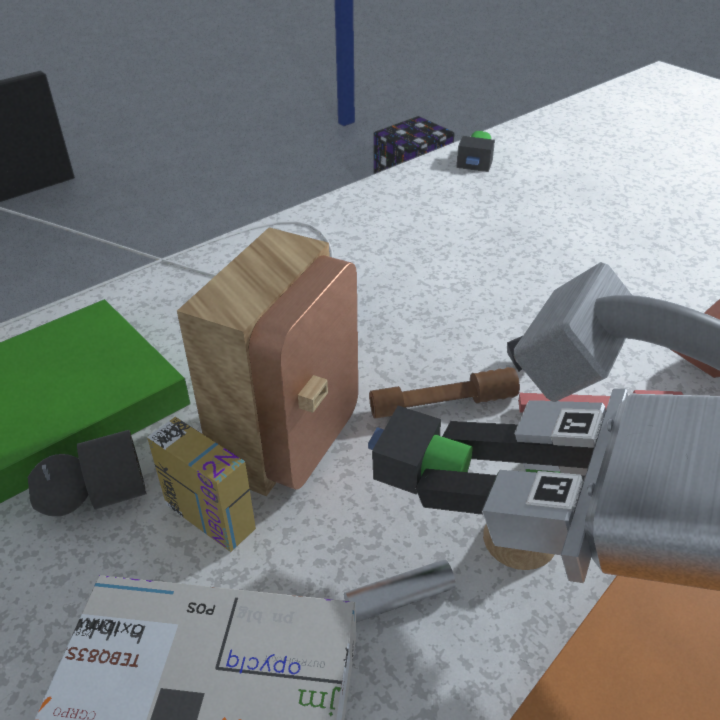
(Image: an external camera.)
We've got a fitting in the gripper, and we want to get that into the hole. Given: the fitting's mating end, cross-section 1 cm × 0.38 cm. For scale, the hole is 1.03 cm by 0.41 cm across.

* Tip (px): [372, 437]
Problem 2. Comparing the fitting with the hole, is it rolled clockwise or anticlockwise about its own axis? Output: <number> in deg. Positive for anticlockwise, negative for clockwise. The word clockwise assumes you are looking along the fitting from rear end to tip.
5
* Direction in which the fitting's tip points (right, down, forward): [-0.91, -0.27, 0.31]
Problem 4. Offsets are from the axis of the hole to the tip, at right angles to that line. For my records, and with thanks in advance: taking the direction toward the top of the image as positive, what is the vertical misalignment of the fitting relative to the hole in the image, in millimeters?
-10.1 mm
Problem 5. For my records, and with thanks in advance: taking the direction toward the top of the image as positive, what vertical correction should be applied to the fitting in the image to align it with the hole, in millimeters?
+10.1 mm
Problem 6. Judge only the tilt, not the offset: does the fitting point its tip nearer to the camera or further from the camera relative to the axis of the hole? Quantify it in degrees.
0°
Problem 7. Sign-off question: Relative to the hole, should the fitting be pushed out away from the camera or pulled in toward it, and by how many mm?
In toward the camera, 5.2 mm
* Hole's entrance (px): [320, 396]
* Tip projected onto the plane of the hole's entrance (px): [317, 418]
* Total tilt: 1°
